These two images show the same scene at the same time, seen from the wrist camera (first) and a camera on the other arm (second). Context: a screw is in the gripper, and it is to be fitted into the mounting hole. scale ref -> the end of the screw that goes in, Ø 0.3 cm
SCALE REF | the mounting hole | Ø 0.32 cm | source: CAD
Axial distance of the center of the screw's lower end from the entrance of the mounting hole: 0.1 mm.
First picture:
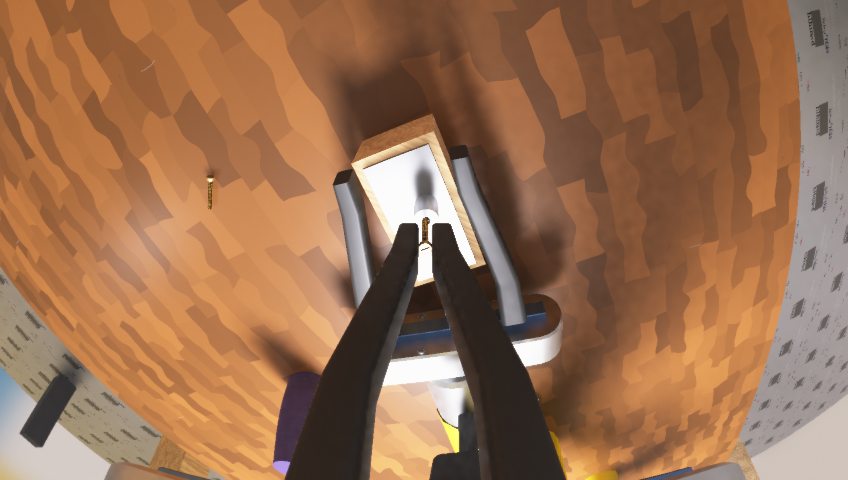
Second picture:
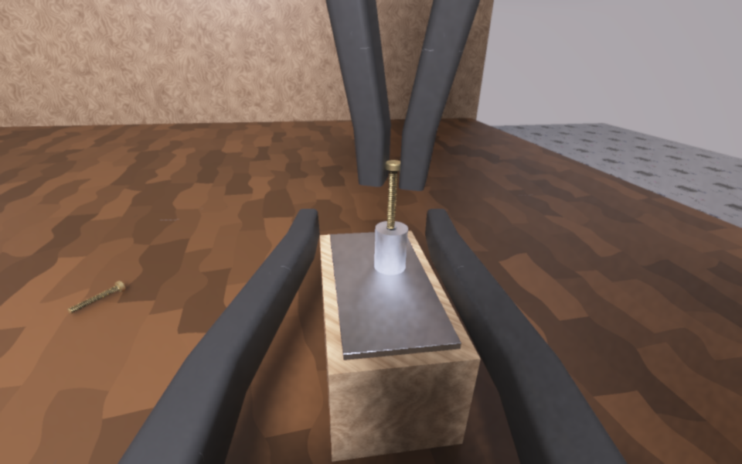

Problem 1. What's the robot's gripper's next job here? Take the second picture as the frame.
It's lined up and straight, so slide it straight in.
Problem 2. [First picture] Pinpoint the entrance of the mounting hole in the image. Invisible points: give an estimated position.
[426, 220]
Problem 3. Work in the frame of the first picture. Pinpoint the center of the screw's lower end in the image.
[425, 220]
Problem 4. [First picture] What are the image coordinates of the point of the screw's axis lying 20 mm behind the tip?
[425, 243]
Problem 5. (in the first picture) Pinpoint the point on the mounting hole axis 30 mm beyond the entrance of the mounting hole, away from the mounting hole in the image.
[426, 257]
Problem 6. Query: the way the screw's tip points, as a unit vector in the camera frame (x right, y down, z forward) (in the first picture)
[0.00, -0.54, 0.84]
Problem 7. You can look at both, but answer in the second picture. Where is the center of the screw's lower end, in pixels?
[390, 227]
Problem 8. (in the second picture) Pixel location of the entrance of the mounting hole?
[391, 227]
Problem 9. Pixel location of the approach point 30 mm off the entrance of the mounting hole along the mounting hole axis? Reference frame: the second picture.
[396, 146]
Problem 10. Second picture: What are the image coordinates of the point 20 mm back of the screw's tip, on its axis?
[393, 174]
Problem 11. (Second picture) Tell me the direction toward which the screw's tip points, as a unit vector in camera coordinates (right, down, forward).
[-0.02, 0.89, 0.46]
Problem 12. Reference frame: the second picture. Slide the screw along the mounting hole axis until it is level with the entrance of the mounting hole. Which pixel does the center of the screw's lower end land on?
[390, 227]
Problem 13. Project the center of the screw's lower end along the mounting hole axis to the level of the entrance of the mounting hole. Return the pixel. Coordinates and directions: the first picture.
[425, 220]
